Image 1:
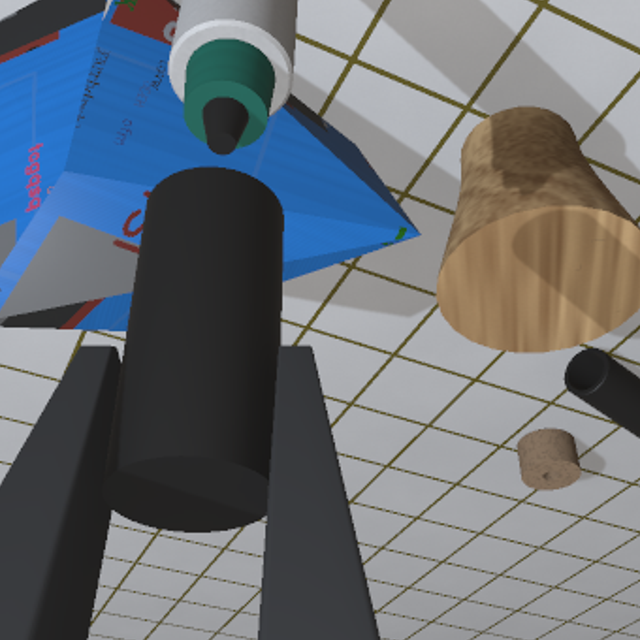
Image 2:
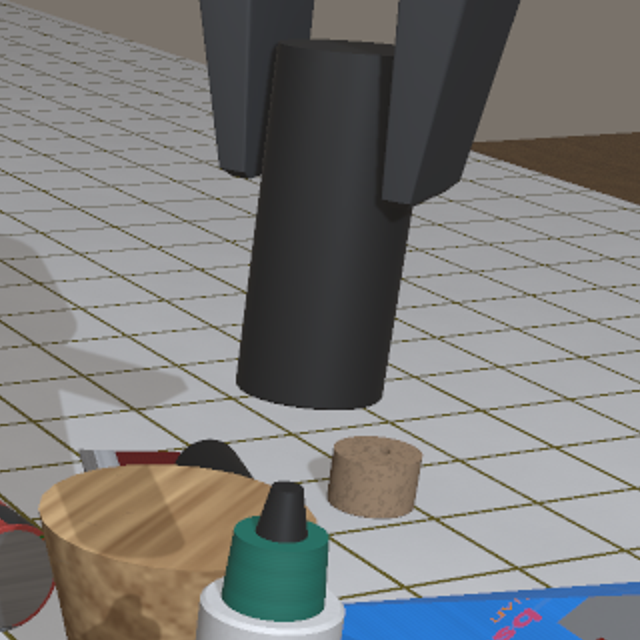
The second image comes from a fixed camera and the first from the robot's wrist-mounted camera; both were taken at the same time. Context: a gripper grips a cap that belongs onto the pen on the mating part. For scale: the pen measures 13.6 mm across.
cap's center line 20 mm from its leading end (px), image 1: (204, 337)
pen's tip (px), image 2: (287, 486)
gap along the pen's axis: 12 mm

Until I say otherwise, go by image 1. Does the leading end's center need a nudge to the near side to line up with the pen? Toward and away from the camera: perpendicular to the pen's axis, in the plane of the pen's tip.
yes

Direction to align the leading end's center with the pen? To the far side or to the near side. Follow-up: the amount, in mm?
2 mm to the near side

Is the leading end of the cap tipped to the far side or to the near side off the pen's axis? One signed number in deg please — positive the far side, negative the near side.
-3

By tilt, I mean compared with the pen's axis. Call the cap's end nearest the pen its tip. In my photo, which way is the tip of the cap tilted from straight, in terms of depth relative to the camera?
Toward the camera
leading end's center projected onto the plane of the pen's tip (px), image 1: (223, 155)
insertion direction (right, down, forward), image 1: [0.00, -0.75, 0.66]
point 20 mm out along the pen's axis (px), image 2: (307, 333)
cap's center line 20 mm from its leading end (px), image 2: (331, 228)
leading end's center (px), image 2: (308, 390)
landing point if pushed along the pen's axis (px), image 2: (296, 482)
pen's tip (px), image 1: (221, 143)

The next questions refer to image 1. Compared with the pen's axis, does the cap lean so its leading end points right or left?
left

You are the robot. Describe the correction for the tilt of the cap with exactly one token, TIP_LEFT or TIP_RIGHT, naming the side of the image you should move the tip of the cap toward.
TIP_RIGHT
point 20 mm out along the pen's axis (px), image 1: (207, 245)
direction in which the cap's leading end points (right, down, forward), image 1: [-0.02, -0.79, 0.61]
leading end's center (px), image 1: (215, 215)
